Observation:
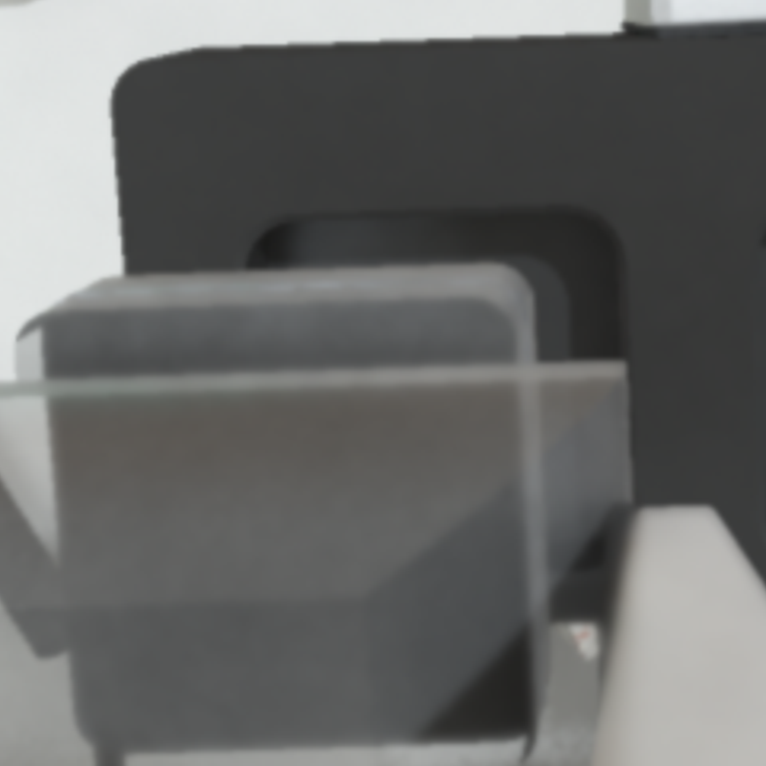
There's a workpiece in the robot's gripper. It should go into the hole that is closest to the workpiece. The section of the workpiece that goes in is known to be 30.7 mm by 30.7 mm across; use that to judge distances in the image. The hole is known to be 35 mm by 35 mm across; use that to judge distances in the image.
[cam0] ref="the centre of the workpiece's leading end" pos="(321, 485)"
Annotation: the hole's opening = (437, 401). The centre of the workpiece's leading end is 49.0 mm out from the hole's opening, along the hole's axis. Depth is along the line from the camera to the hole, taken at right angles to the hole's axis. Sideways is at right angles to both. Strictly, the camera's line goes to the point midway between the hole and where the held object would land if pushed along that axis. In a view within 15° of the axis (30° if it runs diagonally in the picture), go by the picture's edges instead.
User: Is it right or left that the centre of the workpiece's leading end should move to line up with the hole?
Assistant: Right
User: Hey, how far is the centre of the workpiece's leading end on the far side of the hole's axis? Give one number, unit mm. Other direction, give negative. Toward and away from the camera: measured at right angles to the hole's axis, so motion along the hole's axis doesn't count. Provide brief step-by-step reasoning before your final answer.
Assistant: Leading end at (321, 485), hole at (437, 401)
Gap along the axis ≈ 49.0 mm
Pushed straight in, it lands at (422, 337)
Its miss has a component of 47.0 px towards the camera
Scale that way ≈ 10.33 px/mm
Offset = 47.0 / 10.33 = 4.5 mm
Final answer: -4.5
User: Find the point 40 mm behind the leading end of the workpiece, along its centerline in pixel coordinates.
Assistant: (157, 724)
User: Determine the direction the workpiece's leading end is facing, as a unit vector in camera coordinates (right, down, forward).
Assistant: [0.00, -0.15, 0.99]
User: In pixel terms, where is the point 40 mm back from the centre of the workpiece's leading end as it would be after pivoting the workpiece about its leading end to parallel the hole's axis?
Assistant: (159, 722)
